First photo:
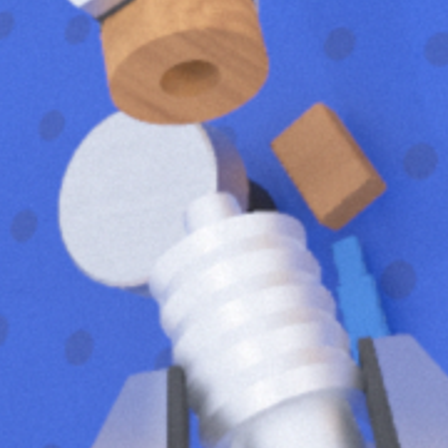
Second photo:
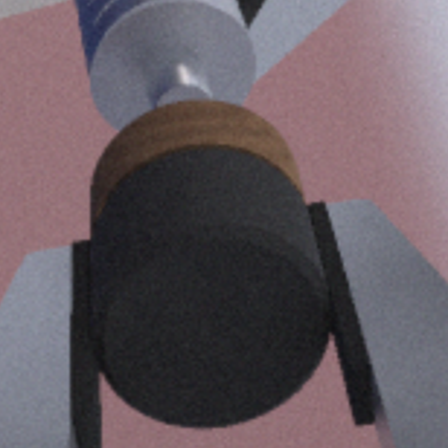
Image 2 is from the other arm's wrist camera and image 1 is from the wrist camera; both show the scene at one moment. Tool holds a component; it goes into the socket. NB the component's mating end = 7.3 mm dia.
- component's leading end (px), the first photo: [208, 208]
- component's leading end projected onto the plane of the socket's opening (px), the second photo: [196, 203]
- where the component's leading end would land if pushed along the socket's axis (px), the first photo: [183, 83]
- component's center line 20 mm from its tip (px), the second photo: [160, 22]
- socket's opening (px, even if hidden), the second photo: [195, 192]
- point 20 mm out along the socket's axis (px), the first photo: [216, 204]
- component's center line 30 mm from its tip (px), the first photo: [288, 423]
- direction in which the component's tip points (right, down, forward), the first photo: [-0.36, -0.72, 0.59]

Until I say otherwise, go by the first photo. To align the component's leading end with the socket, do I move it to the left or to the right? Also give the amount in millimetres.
right, 1 mm

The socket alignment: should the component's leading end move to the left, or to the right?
right
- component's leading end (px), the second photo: [183, 110]
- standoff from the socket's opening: 20 mm
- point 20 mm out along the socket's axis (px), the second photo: [183, 101]
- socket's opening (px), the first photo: [190, 78]

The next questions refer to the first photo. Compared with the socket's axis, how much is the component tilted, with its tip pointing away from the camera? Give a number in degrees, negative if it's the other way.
0

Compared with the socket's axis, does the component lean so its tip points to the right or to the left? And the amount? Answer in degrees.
left, 8°

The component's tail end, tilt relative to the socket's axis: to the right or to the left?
right
